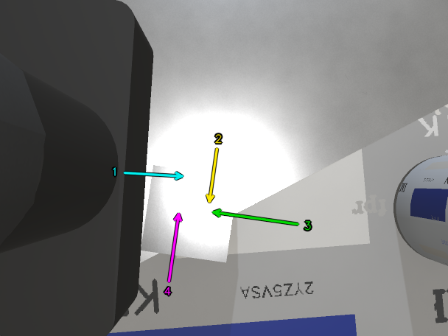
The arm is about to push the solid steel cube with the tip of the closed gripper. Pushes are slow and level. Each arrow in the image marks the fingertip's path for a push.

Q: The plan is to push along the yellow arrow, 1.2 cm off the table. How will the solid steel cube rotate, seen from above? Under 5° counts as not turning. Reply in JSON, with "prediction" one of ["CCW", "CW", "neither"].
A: {"prediction": "CW"}
